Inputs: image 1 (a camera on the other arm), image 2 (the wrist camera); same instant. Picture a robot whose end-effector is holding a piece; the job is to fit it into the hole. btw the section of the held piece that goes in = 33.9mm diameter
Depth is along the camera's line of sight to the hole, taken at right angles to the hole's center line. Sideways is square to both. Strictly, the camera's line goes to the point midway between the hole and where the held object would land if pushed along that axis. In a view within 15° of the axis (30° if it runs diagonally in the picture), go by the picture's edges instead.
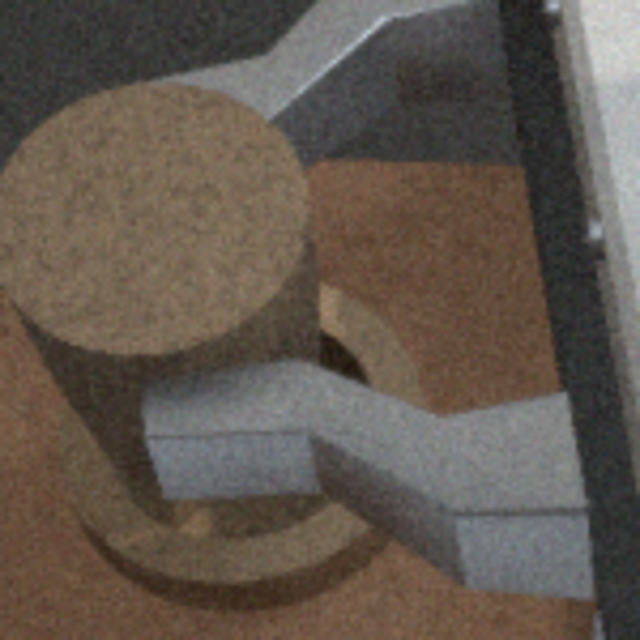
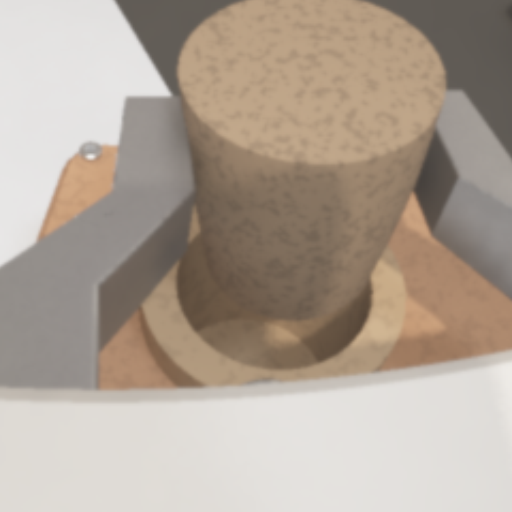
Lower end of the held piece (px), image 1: (203, 389)
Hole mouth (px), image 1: (240, 422)
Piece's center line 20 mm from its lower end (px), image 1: (177, 306)
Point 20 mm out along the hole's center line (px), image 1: (215, 331)
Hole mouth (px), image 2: (275, 282)
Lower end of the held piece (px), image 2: (290, 247)
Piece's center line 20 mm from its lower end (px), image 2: (301, 168)
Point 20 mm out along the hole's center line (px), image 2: (295, 207)
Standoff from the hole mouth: 4.7 mm
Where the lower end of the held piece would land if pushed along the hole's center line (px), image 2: (286, 264)
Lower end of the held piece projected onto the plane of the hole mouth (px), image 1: (209, 410)
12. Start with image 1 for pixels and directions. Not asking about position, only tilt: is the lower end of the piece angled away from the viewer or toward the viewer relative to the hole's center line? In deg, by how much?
5° away
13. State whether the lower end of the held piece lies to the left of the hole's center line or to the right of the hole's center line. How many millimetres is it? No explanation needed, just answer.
3.4 mm left
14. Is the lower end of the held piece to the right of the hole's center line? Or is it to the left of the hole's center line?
Left
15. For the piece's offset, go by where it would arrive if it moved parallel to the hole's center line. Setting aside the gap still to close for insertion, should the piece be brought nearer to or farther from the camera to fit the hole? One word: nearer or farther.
nearer
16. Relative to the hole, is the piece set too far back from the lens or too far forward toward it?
Too far back from the lens, 3.1 mm.
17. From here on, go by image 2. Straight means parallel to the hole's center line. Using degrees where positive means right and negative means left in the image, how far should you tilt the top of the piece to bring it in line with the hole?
4°
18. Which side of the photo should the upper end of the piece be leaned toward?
The right.
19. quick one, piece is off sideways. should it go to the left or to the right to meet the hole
to the left
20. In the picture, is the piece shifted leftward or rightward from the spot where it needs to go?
It's shifted rightward.
